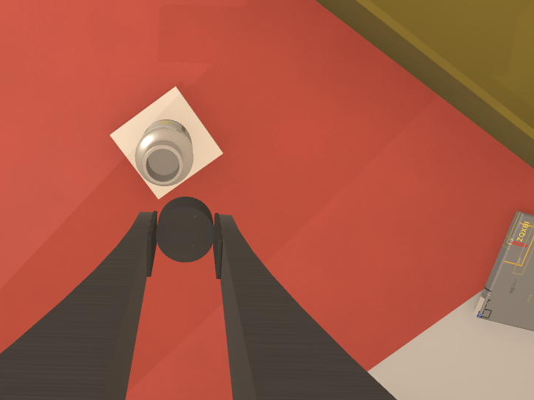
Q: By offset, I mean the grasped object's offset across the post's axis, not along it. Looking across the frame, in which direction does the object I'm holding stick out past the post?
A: To the right.

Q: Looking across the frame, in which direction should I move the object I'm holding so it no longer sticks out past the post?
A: To the left.

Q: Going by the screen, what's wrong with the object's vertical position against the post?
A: It's low

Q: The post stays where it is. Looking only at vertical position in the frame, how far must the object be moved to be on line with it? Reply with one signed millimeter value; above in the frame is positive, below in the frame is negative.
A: +17.3 mm
